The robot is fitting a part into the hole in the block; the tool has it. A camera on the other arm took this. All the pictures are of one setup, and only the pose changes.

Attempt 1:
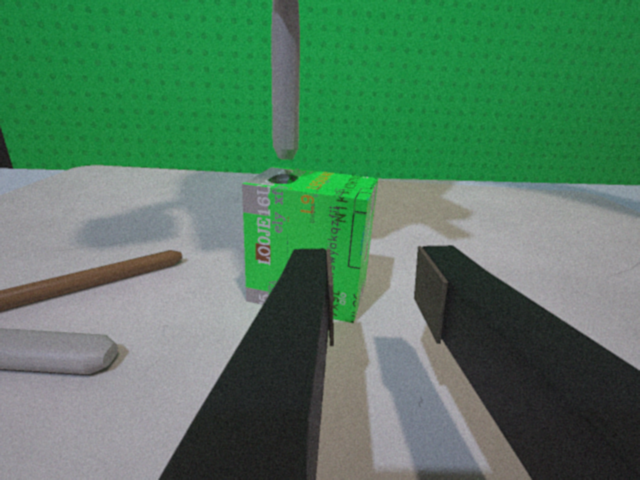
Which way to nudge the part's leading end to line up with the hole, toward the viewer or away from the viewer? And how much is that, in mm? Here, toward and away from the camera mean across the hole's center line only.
4.3 mm toward
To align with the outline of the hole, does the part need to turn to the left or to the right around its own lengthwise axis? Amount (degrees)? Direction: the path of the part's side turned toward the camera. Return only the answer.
36 deg left
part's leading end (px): [285, 157]

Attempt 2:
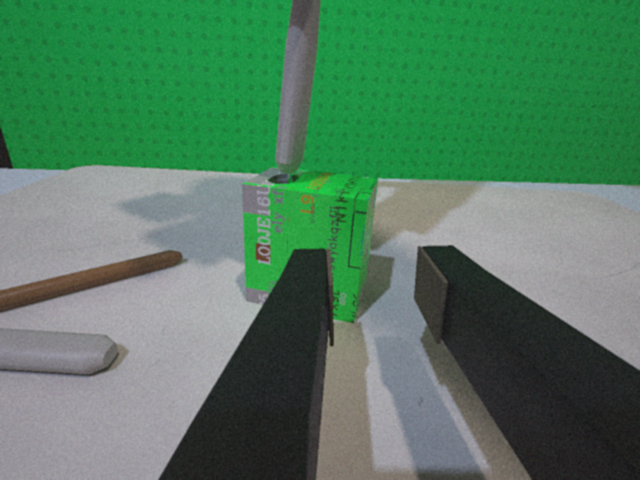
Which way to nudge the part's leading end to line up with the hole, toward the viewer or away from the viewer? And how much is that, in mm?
2.6 mm away
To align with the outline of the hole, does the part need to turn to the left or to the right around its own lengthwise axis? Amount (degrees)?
2 deg right
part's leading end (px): [288, 170]

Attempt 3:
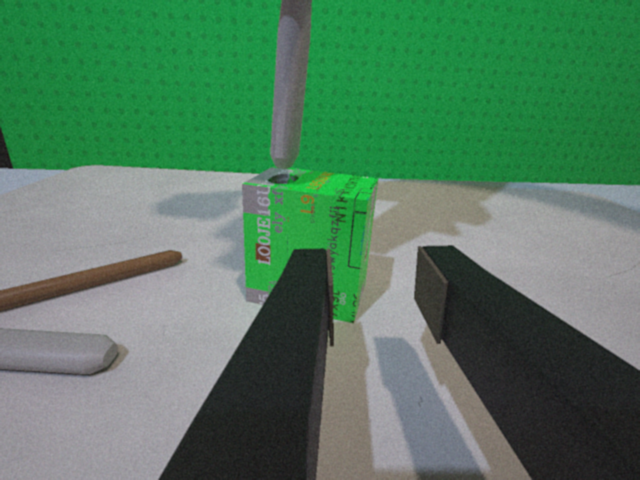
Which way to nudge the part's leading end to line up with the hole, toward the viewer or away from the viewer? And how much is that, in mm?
5.8 mm away
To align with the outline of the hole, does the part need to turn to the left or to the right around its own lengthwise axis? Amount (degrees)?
0 deg
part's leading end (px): [284, 165]

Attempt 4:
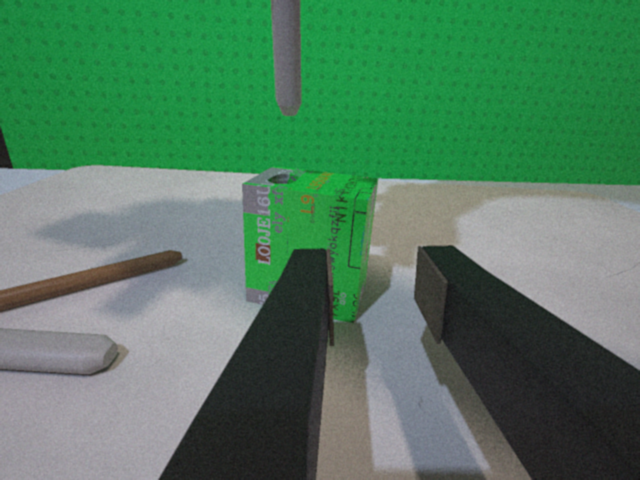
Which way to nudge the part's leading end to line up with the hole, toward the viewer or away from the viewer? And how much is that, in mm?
2.5 mm toward
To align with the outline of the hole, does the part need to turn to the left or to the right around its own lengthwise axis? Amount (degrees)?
28 deg left
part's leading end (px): [288, 112]
